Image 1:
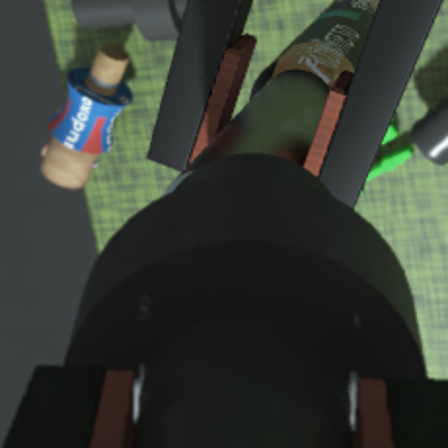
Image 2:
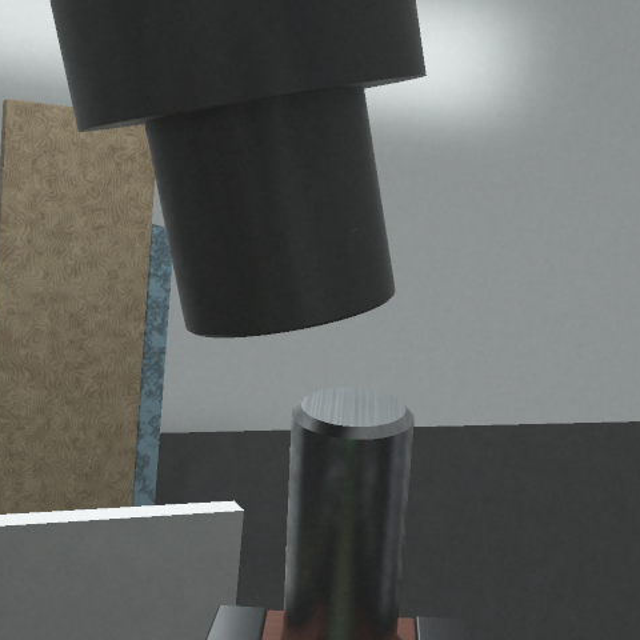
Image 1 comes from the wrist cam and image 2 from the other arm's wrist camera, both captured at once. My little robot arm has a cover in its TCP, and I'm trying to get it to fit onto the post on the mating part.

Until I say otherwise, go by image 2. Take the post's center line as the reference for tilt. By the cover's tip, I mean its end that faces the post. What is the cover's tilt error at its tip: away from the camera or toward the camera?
The tip is off by 5° toward the camera.

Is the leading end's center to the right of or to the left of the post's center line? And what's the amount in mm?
Left, 6.5 mm
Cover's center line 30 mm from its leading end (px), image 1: [245, 395]
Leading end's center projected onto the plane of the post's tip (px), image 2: [287, 419]
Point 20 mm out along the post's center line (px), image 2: [365, 212]
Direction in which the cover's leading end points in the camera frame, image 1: [-0.01, -0.27, 0.96]

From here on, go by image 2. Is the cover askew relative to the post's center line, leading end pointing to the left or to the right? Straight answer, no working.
Right

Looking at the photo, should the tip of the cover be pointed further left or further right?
It should be pointed further left.
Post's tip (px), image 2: [353, 406]

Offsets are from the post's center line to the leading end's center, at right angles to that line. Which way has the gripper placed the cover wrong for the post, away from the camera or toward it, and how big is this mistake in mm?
Toward the camera, 4.3 mm.

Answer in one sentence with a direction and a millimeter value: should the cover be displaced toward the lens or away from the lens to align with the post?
It should be displaced 4.3 mm away from the lens.
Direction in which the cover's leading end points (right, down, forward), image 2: [0.16, 0.97, 0.21]
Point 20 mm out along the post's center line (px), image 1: [161, 283]
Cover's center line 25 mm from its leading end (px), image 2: [242, 38]
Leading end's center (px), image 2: [291, 309]
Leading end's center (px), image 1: [251, 239]
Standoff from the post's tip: 11.2 mm
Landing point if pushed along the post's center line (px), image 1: [271, 209]
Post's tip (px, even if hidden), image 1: [207, 224]

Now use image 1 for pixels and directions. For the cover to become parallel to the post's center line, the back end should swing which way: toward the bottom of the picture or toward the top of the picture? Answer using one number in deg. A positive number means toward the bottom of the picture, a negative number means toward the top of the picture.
-8

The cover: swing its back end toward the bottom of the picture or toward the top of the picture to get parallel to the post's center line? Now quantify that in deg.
Up, 8°
